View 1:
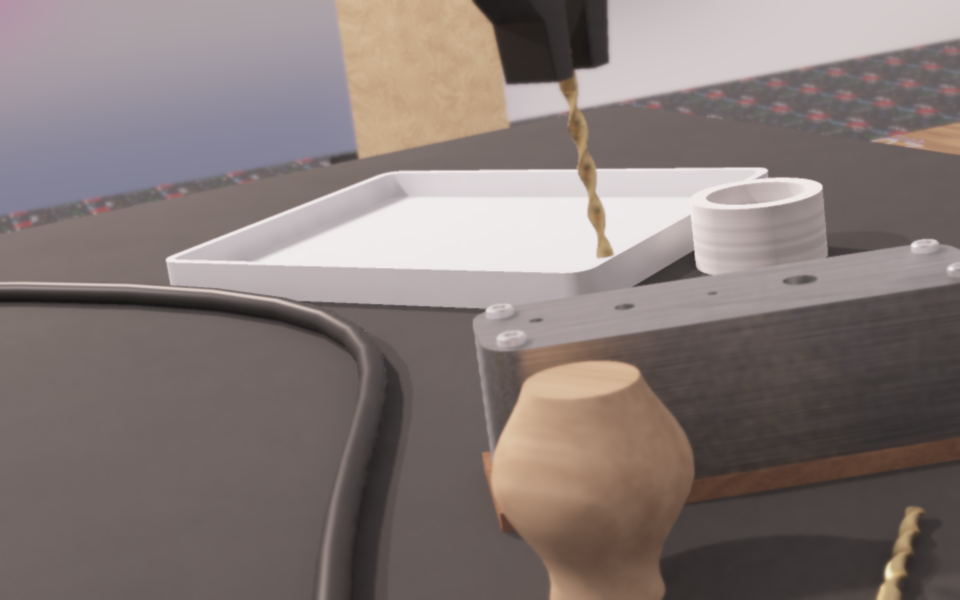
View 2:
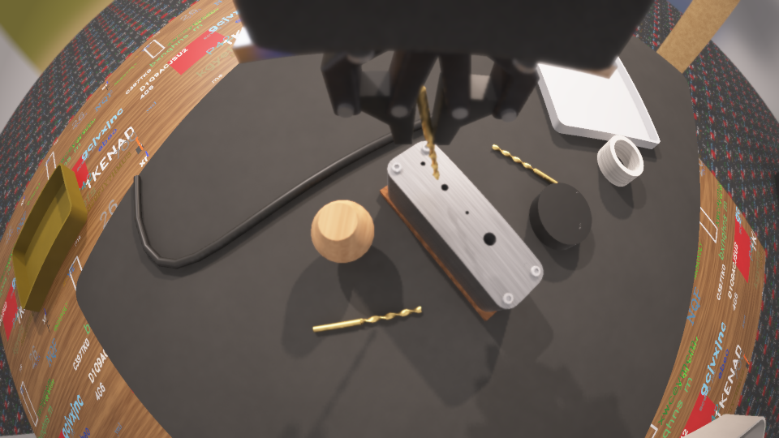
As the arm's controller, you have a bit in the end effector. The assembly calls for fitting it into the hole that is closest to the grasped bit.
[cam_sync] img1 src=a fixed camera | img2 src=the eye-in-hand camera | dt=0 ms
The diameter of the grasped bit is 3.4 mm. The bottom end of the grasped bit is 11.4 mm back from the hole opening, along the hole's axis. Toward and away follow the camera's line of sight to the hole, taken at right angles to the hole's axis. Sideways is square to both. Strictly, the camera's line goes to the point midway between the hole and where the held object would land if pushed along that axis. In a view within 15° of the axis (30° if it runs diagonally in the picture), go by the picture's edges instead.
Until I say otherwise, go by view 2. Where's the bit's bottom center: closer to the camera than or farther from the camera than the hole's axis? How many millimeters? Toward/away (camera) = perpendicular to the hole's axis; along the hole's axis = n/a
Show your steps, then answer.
View 2: bottom at [436, 177], hole at [444, 187]
View 1: bottom at [605, 256], hole at [624, 306]
Let g be the gap along the axis, d the offset away from view 2's camera, and s the offset to the right in view 2
s ≈ -5.3 mm
In view 2 it looks 2.9 mm out along the axis: 0.46 g + 0.88 d + 0.03 s = 2.9
In view 1 it looks 9.6 mm out along the axis: 0.96 g + 0.2 d + 0.17 s = 9.6
Solving: g = 11.5 mm, d = -2.5 mm
Final answer: 2.5 mm closer
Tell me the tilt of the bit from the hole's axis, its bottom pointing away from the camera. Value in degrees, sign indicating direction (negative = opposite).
6
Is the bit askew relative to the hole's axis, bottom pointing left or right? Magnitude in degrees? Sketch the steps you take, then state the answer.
Bottom at [436, 177]
50 mm back along its center line: [423, 108]
If it were straight, that would be at [457, 105]
The difference has a component of 30.4 px left
At about 3.16 px/mm, that's 30.4 / 3.16 = 9.6 mm
Its rear end leans asin(9.6 / 50) = 11° that way, so its bottom points right
Final answer: 11° right
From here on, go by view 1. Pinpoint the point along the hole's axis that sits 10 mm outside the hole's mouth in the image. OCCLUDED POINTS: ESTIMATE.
[618, 255]
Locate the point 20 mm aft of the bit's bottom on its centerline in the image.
[583, 156]
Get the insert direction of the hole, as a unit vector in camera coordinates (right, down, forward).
[0.13, 0.96, 0.25]
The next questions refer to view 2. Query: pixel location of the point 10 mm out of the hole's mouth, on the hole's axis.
[448, 178]
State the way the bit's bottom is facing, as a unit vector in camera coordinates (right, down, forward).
[0.21, 0.31, 0.93]
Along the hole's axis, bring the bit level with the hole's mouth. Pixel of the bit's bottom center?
[433, 188]
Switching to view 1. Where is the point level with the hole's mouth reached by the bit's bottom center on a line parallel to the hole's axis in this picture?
[612, 316]
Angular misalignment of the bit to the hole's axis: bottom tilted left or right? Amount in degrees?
5° right
